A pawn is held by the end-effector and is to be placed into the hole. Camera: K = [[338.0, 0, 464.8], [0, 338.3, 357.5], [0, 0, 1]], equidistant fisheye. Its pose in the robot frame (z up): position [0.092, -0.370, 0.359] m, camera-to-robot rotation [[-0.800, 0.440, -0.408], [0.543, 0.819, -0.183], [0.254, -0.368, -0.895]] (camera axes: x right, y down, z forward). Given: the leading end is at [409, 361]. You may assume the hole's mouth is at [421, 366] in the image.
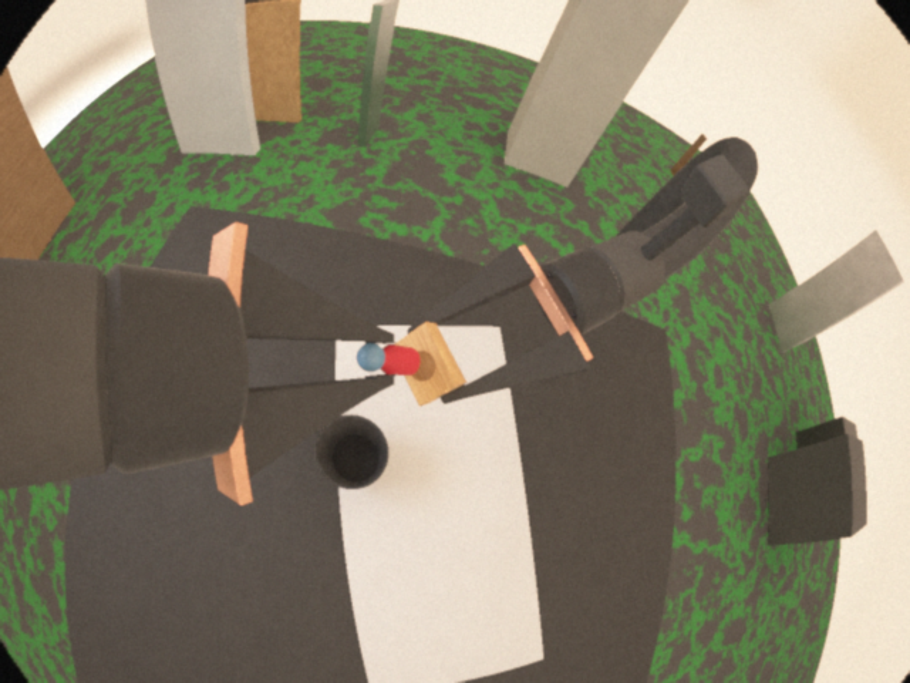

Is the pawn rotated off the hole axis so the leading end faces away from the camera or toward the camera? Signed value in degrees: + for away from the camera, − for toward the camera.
-10
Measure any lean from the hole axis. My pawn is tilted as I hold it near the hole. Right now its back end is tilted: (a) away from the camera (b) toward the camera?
a
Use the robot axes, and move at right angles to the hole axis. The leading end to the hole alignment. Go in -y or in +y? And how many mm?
+y, 4.7 mm
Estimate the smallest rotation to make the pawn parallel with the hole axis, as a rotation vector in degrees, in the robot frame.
[-8, -6, 7]
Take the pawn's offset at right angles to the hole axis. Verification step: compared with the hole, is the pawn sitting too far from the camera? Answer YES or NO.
YES
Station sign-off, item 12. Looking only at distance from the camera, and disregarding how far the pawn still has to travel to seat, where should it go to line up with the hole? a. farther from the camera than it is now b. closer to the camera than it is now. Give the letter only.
b
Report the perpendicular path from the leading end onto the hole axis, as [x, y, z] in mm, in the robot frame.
[-0.9, 4.7, 0.8]
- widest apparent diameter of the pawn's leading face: 27 px
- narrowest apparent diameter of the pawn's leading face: 20 px
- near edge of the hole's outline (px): [435, 365]
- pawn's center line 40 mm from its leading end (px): [361, 356]
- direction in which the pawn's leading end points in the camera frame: [0.51, 0.07, 0.86]
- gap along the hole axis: 9.3 mm
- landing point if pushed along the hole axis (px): [416, 361]
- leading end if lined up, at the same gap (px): [414, 366]
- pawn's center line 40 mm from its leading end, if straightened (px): [371, 363]
